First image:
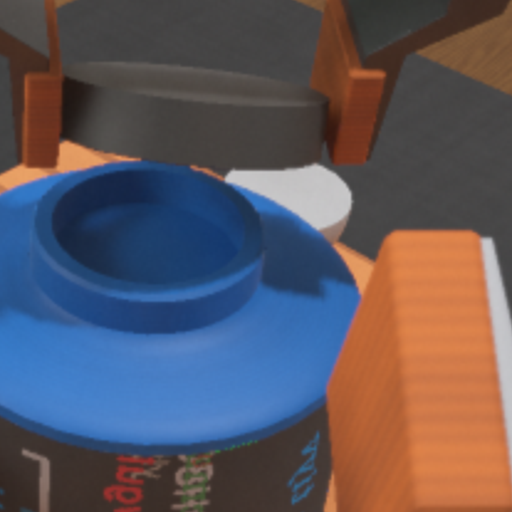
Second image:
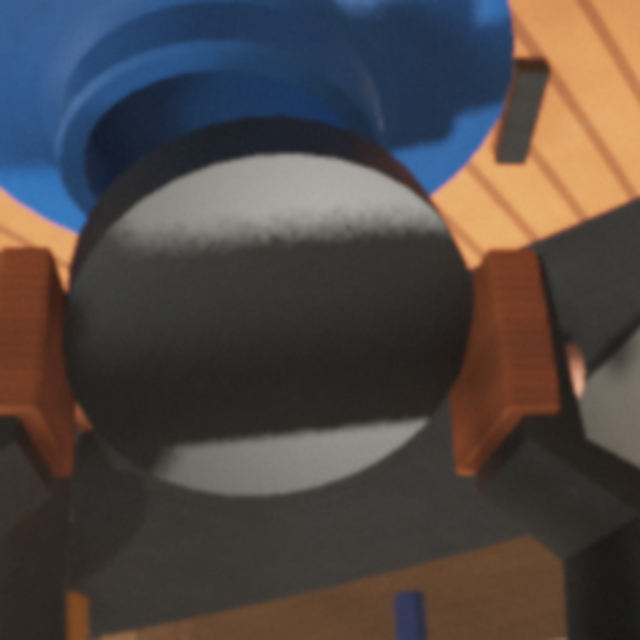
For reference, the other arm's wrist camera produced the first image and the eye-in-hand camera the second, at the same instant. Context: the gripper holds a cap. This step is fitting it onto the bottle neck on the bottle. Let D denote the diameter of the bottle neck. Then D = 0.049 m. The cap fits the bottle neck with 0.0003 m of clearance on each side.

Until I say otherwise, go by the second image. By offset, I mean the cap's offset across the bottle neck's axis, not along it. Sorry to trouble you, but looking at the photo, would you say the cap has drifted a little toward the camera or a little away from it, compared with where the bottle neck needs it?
away

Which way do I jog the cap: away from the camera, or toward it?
toward

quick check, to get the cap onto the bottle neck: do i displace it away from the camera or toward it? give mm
toward the camera, 2.1 mm

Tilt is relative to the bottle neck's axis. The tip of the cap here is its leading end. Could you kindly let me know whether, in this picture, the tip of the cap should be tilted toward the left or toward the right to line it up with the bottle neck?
The tip should be tilted toward the right.

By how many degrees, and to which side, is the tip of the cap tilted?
6° to the left

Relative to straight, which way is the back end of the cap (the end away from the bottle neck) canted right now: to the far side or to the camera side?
Camera side

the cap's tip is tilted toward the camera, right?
no

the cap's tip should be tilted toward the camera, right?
yes

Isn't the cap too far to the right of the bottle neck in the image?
Yes

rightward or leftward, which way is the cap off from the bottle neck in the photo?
rightward

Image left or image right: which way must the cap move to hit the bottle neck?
Image left
